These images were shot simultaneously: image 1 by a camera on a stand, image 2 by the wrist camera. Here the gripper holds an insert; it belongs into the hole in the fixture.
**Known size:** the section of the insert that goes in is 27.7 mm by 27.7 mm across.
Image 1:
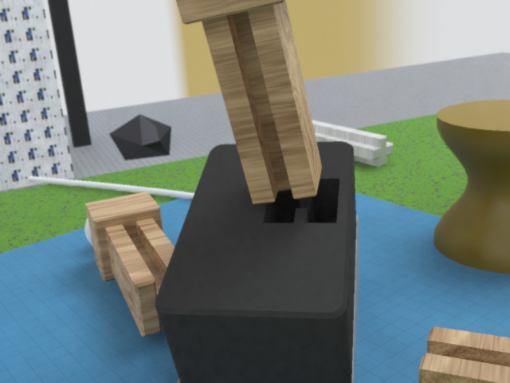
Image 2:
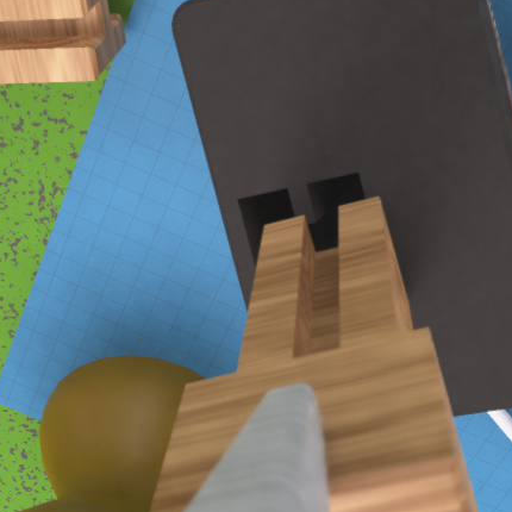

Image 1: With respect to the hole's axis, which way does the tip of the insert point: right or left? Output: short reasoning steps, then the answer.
Tip at [289, 187]
50 mm back along its center line: [262, 79]
If it were straight, that would be at [277, 85]
The difference has a component of 14.6 px left
At about 2.5 px/mm, that's 14.6 / 2.5 = 5.8 mm
Its tail end leans asin(5.8 / 50) = 7° that way, so its tip points right
So: Right

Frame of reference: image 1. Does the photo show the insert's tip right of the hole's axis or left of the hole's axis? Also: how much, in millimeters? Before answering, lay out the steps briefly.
Tip at [289, 187], hole at [302, 199]
Gap along the axis ≈ 4.2 mm
Pushed straight in, it lands at [289, 194]
Its miss has a component of 12.0 px left
Scale that way ≈ 2.26 px/mm
Offset = 12.0 / 2.26 = 5.3 mm
So: 5.3 mm left

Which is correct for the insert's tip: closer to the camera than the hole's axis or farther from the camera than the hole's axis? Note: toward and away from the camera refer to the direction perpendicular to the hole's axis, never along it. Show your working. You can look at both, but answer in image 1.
Image 1: tip at [289, 187], hole at [302, 199]
Image 2: tip at [337, 262], hole at [312, 247]
Let g be the gap along the axis, d the offset away from image 1's camera, and s the offset to the right in image 1
s ≈ -5.3 mm
In image 1 it looks 6.2 mm out along the axis: 0.79 g + 0.62 d + 0.01 s = 6.2
In image 2 it looks 6.6 mm across the axis (right is positive): 0.89 d - 0.45 s = 6.6
Solving: g = 4.2 mm, d = 4.7 mm
So: Farther

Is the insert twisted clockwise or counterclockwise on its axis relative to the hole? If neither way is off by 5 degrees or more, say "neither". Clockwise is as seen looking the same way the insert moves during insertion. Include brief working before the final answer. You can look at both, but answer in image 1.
Across its tip, its midline runs from [261, 191] to [317, 183]
Matched to the hole, that would run from [261, 191] to [317, 183]
So it's rolled about 0°
So: neither

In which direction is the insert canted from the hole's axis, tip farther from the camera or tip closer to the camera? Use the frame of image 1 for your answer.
Closer

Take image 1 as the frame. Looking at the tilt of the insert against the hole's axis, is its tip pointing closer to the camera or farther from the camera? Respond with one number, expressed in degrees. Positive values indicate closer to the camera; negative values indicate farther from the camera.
11
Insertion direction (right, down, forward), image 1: [0.13, 0.79, 0.60]
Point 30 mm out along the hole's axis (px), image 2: [283, 281]
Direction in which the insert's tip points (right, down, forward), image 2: [0.06, -0.28, 0.96]
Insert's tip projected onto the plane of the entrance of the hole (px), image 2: [340, 257]

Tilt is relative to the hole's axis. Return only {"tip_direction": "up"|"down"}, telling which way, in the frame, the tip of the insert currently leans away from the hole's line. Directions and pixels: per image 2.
{"tip_direction": "up"}

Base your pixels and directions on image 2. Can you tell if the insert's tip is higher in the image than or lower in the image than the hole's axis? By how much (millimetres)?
2.1 mm lower

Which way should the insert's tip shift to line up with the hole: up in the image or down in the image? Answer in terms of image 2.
Up
